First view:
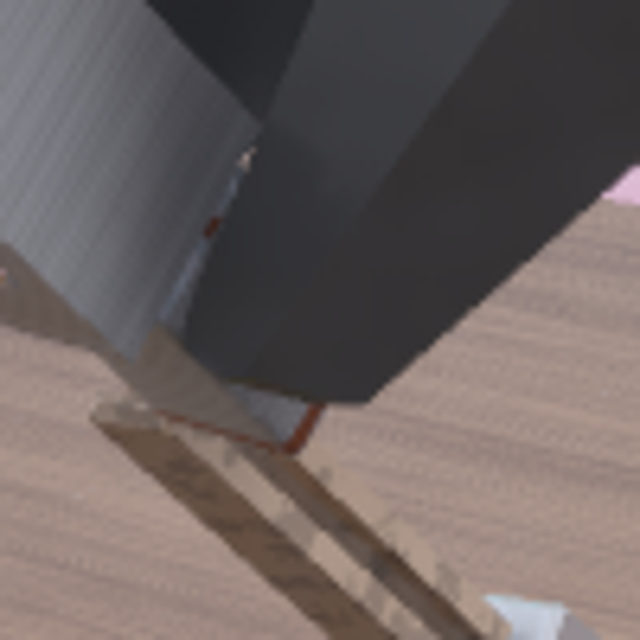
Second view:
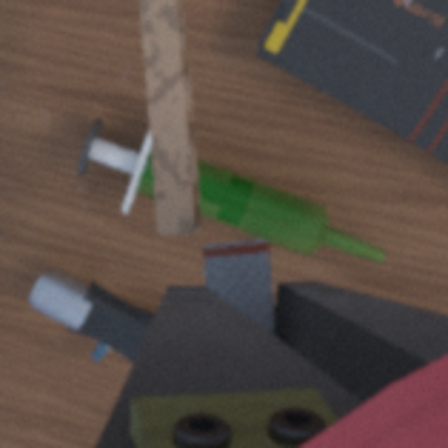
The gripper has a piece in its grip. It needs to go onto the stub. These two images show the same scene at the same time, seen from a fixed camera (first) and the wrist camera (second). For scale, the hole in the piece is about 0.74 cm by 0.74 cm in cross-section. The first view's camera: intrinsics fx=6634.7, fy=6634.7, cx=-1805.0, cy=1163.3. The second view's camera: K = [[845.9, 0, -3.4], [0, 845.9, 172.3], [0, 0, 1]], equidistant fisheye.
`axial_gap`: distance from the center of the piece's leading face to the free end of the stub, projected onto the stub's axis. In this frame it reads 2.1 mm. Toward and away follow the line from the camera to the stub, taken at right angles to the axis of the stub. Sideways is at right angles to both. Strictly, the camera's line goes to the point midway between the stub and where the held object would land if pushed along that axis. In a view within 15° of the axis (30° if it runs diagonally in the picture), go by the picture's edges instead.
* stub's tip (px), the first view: [142, 374]
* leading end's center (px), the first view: [270, 363]
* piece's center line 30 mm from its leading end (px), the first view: [67, 162]
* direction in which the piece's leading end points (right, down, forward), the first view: [0.64, 0.35, 0.68]
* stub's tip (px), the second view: [180, 235]
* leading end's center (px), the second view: [236, 242]
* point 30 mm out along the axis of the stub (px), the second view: [187, 396]
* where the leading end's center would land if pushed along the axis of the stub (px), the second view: [235, 230]
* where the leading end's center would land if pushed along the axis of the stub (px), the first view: [283, 376]

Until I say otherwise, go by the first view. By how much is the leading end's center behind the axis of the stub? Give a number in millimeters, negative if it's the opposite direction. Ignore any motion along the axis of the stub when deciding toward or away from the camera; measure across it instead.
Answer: -9

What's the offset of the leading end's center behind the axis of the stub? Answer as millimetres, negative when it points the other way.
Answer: -9

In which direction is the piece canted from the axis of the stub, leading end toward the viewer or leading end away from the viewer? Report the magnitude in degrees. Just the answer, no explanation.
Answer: away, 1°

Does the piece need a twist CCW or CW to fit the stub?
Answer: It needs a 7° twist CCW.

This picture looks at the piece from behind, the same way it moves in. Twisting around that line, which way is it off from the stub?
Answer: Clockwise.

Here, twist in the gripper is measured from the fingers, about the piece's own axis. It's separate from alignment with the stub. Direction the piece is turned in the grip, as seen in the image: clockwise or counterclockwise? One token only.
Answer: counterclockwise

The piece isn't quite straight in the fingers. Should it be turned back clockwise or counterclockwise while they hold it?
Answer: It should be turned back clockwise, 18 degrees.
